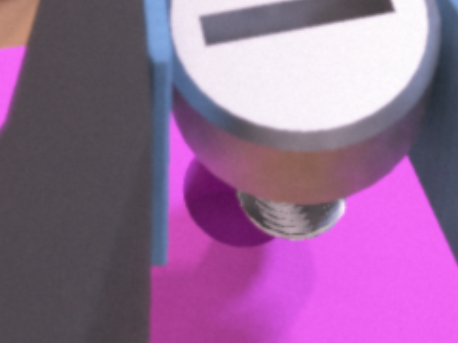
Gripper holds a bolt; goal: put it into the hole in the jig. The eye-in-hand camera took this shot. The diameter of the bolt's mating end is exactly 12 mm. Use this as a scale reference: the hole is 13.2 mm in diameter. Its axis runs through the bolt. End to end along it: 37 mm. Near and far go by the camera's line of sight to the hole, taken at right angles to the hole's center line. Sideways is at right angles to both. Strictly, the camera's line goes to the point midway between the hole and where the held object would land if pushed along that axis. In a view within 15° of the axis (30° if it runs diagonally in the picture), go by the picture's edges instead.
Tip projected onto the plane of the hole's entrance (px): x=280, y=218
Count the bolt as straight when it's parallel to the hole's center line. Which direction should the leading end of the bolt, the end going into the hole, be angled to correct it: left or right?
left
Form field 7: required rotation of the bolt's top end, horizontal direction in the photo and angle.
Right, 7°
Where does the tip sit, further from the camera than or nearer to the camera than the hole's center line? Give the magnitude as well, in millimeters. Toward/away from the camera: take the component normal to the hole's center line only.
Nearer, 1.4 mm
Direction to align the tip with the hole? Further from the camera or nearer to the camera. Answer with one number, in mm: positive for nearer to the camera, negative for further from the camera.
-1.4
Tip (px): x=291, y=188
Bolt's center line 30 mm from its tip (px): x=295, y=55
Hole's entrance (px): x=239, y=190
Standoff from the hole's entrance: 9.3 mm
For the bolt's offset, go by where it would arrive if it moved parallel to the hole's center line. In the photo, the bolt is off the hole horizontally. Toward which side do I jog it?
The left side
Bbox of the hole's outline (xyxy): [182, 137, 296, 247]
